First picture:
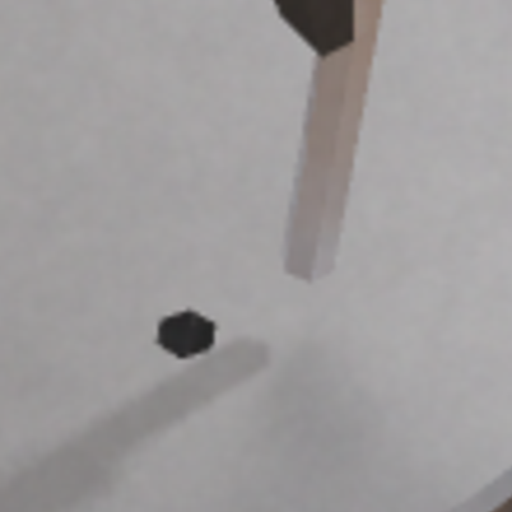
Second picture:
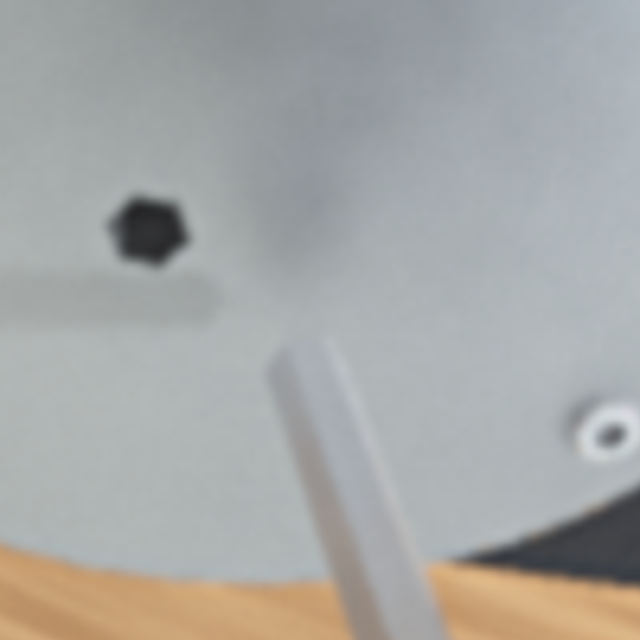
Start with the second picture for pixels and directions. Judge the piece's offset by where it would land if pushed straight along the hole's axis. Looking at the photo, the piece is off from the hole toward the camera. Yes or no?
No

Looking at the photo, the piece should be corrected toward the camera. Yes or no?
Yes

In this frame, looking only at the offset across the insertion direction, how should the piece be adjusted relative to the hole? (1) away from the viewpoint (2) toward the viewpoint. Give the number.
2

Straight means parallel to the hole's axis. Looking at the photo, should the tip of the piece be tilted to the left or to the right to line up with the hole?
To the right.

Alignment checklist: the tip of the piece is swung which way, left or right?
left

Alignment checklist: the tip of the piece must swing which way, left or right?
right

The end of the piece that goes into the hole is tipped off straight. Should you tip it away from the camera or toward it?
away

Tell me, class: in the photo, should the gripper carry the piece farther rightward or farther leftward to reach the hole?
It should carry it farther leftward.

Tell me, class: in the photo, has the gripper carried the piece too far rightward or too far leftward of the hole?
It has carried it too far rightward.

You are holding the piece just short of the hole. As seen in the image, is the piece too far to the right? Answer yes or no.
Yes

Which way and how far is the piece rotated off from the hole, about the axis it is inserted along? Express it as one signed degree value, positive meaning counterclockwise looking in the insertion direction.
+14°
